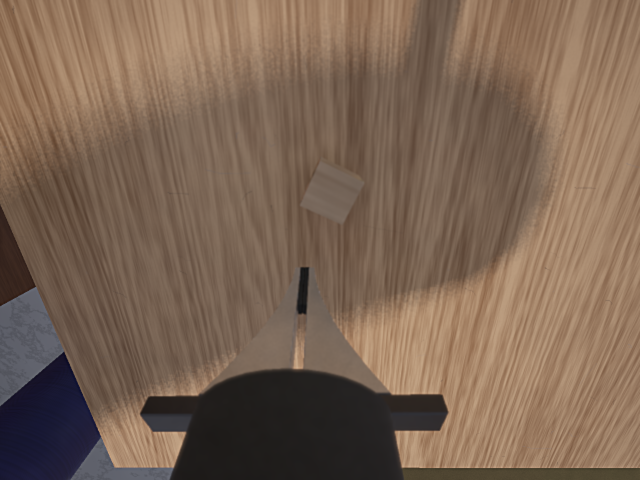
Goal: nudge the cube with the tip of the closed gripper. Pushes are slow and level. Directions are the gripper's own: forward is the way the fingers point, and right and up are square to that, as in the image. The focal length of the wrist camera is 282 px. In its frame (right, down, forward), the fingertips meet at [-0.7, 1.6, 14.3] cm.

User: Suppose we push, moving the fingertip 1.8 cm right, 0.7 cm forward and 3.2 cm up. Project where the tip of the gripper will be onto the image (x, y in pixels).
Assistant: [341, 207]

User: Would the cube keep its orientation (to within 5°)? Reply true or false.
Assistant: false

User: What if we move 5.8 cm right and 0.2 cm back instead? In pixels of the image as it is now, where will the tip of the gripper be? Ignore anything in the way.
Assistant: [420, 272]

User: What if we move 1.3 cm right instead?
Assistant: [330, 271]
